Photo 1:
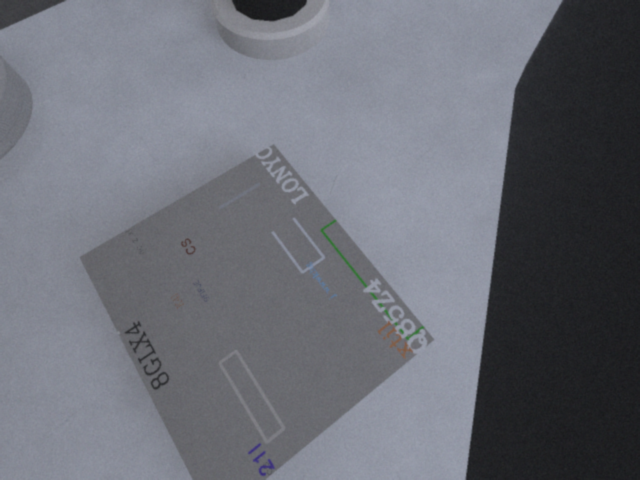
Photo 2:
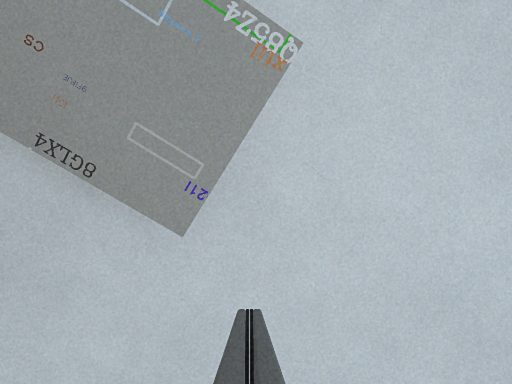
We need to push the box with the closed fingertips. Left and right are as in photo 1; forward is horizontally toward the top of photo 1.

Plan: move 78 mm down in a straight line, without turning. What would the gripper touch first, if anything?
Nothing
